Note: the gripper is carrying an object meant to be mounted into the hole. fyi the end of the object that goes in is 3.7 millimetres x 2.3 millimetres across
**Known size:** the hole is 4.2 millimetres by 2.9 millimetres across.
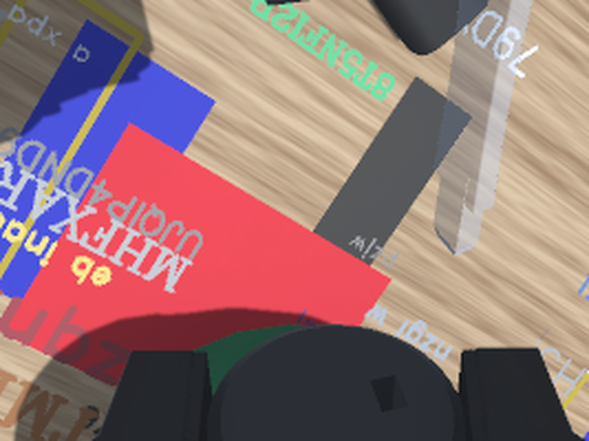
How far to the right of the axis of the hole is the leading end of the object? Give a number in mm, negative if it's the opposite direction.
4.4
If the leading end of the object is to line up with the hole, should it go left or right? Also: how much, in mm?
4.4 mm left
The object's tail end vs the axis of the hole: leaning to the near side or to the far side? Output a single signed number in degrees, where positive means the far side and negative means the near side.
1
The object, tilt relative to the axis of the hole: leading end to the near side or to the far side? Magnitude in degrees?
1° to the near side
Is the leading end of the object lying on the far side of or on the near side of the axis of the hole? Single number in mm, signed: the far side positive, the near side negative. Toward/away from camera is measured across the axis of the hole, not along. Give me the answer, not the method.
2.0
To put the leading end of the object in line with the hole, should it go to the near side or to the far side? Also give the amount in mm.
2.0 mm to the near side
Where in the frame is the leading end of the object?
[453, 242]
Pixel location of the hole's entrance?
[388, 393]
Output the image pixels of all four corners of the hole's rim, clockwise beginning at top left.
[369, 380], [395, 374], [408, 406], [382, 412]
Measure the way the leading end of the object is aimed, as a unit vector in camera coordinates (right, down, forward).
[-0.03, 0.60, 0.80]
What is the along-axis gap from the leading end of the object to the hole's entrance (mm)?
21.2
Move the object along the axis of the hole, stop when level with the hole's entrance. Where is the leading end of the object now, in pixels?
[432, 383]
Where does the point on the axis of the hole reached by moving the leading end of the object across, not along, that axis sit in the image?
[402, 253]
